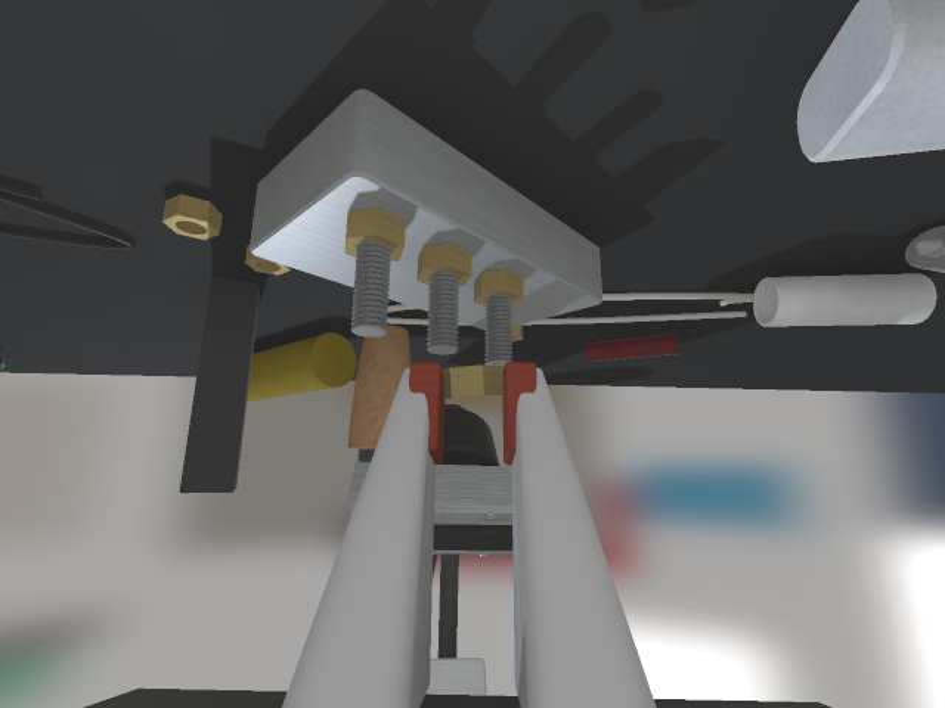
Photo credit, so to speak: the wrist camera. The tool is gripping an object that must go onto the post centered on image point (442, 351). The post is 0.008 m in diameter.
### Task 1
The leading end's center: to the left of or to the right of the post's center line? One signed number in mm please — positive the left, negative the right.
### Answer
-7
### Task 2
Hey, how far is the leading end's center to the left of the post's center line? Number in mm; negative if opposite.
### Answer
-7
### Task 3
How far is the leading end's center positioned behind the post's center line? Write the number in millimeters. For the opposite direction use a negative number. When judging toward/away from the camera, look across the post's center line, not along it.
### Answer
-6
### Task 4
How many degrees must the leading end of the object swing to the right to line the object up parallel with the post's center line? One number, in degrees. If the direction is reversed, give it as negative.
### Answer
+4.5
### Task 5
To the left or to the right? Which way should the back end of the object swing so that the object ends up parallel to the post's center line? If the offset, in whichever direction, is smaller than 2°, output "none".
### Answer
Left
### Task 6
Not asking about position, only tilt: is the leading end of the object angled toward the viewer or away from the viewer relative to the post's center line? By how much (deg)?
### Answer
Toward, 7.6°
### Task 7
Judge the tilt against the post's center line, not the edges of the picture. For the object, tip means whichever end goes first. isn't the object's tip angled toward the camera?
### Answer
yes
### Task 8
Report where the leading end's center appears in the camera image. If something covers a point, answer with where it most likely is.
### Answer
(472,367)
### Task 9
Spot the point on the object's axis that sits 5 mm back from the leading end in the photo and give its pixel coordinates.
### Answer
(473,388)
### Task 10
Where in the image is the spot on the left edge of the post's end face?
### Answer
(427,350)
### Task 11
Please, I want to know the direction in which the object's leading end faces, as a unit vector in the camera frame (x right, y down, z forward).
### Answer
[-0.07, -0.99, 0.11]
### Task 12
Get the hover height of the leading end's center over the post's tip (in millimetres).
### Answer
5 mm
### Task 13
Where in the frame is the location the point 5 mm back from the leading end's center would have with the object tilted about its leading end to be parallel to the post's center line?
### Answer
(471,388)
